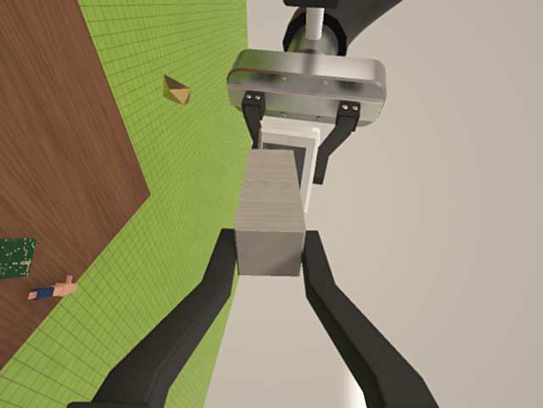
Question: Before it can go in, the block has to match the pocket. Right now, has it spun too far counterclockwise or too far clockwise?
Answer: counterclockwise

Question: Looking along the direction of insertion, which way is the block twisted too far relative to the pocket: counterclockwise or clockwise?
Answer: counterclockwise

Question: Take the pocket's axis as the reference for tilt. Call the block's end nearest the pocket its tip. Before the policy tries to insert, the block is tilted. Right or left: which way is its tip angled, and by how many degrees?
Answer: Left, 9.4 degrees

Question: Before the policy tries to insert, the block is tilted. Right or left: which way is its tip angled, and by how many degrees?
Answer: Left, 9.4 degrees

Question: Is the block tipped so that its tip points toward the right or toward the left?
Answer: Its tip points toward the left.

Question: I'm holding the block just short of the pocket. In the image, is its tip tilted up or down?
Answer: Up

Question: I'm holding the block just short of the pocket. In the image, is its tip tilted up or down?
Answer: Up

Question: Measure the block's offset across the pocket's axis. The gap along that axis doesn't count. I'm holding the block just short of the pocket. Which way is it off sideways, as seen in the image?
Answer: Left.

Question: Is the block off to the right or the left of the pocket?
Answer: It's off to the left.

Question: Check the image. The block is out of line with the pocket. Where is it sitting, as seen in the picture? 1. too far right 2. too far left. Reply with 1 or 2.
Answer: 2
